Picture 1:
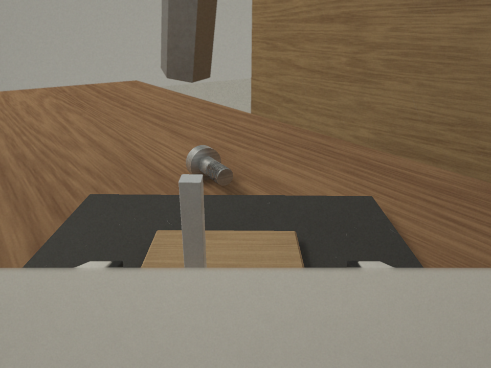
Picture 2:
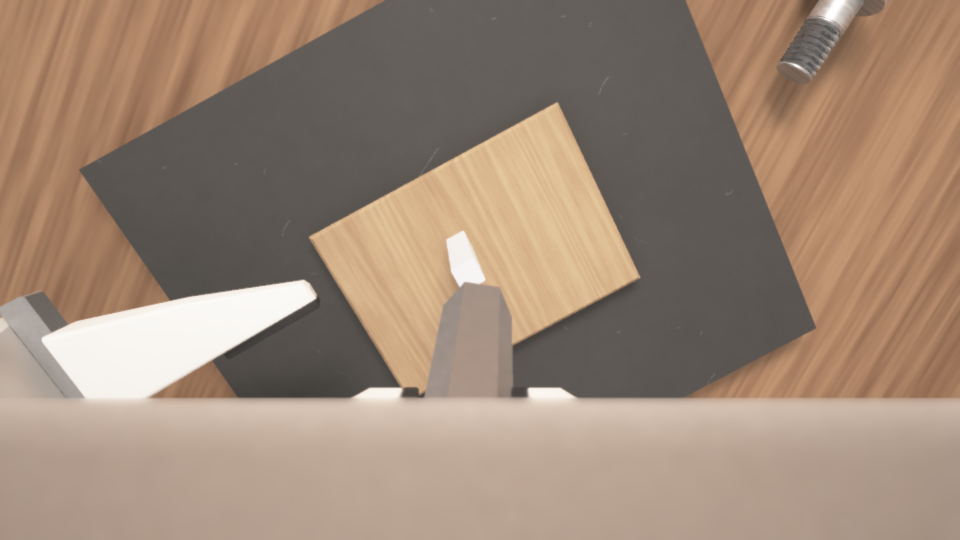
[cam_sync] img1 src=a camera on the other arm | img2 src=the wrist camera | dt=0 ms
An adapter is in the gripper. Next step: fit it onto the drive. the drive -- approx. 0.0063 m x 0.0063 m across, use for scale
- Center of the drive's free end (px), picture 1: (190, 178)
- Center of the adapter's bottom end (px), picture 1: (185, 73)
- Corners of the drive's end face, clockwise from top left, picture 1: (181, 174), (203, 174), (200, 182), (178, 182)
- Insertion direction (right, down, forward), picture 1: [-0.01, 0.92, 0.39]
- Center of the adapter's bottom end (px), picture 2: (477, 310)
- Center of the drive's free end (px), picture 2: (468, 275)
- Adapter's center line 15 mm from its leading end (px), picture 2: (473, 353)
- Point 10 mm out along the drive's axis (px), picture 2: (471, 285)
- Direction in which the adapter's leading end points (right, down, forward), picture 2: [0.04, -0.43, 0.90]
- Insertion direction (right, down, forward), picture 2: [-0.09, -0.22, 0.97]
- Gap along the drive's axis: 30 mm
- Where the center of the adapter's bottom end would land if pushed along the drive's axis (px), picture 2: (467, 275)
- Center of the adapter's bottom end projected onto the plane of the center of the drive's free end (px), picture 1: (191, 178)
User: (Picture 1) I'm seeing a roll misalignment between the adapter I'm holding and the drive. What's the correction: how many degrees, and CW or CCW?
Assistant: 6.5° CCW
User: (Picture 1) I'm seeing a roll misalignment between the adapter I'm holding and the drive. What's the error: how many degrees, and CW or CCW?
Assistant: 6.5° CW
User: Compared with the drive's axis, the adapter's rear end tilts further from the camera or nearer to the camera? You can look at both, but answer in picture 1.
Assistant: Nearer
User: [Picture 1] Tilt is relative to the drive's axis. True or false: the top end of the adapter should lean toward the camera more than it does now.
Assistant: False
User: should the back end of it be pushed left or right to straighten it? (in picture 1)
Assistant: left
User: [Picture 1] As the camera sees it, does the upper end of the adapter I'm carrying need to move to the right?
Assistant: No
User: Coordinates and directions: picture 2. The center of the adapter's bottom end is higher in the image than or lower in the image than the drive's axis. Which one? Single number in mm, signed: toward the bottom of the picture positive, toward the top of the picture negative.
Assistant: 0
